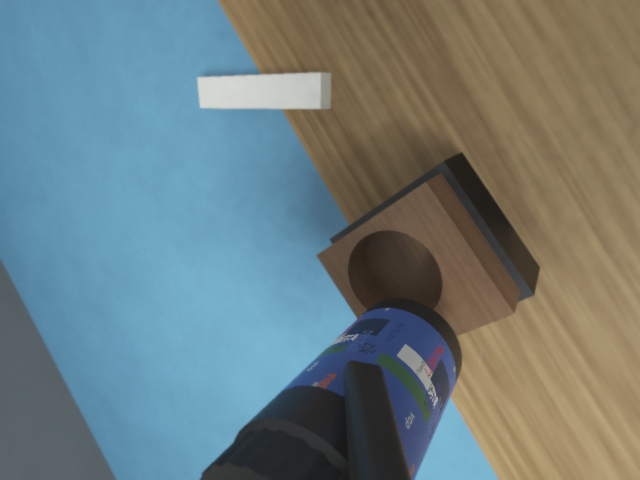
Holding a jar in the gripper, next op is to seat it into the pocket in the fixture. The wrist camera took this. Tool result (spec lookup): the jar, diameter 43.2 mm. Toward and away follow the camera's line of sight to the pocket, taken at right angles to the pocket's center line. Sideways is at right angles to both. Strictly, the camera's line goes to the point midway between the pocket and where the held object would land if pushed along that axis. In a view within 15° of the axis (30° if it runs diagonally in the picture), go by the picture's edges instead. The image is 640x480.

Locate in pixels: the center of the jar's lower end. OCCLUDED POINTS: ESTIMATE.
[407, 346]
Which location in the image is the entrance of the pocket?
[392, 278]
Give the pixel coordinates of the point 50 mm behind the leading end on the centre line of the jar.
[353, 422]
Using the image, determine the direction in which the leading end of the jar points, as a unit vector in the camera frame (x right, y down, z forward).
[0.50, -0.24, 0.83]
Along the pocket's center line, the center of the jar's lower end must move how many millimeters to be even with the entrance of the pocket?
24.3 mm
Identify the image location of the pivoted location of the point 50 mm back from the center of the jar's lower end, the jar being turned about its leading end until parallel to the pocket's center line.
[353, 428]
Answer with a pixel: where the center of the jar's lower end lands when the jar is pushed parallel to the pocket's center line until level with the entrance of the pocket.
[425, 320]
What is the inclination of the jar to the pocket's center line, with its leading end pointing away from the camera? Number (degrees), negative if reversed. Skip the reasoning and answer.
2
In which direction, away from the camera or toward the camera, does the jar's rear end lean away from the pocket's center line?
toward
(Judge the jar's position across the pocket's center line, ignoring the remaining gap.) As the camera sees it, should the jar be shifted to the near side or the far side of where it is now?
the near side
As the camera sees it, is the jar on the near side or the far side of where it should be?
the far side
